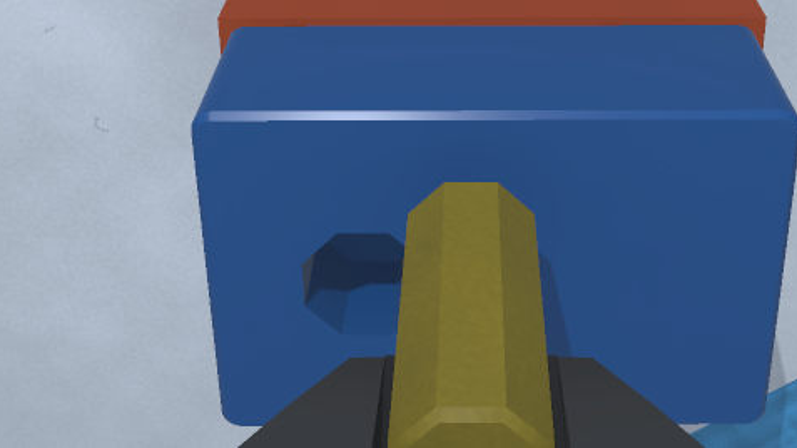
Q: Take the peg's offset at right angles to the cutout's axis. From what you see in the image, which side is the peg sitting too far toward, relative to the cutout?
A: The right
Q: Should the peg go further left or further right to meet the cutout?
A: left
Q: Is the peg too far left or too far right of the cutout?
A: right
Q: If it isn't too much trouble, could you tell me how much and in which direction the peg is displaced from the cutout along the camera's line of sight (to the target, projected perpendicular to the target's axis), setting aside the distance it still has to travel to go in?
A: 14.8 mm toward the camera
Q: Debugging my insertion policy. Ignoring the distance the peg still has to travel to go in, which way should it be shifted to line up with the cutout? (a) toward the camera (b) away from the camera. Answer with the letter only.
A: b
